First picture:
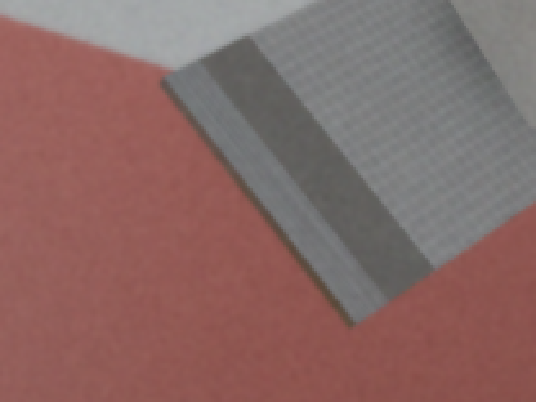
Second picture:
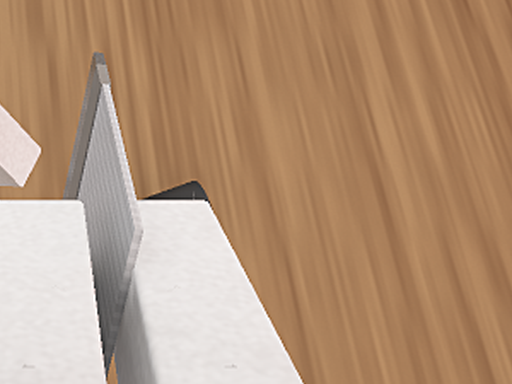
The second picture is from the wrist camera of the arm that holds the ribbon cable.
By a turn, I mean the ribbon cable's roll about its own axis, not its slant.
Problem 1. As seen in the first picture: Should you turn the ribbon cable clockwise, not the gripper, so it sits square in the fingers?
yes
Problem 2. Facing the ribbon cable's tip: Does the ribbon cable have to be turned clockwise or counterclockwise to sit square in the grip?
clockwise
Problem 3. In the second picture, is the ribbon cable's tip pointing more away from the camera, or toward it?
away
